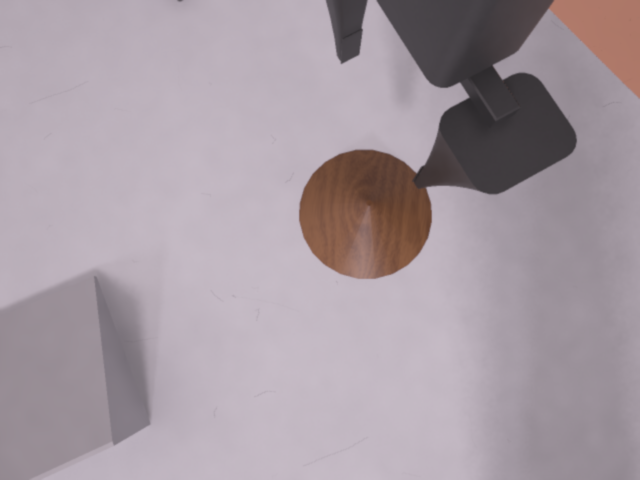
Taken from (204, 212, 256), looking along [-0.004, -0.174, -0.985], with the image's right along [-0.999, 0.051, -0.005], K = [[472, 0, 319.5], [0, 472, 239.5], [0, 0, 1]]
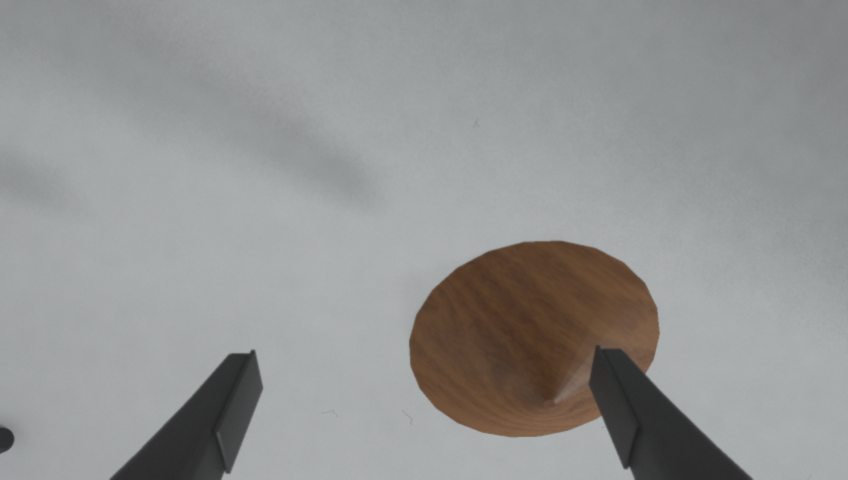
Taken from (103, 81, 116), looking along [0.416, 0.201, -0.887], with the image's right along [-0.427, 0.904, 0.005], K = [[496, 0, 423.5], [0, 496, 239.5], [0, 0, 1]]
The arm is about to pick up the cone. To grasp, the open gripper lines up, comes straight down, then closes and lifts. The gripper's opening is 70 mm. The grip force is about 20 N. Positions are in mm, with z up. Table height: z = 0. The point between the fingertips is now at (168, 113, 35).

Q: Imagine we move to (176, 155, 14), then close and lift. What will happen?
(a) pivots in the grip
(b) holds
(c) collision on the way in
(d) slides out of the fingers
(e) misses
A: d

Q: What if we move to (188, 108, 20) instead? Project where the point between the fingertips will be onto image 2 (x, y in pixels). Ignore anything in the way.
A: (375, 374)

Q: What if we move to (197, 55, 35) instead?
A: (119, 373)

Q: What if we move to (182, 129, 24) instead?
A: (459, 393)

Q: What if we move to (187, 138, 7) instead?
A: (477, 374)

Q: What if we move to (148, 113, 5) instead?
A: (458, 226)
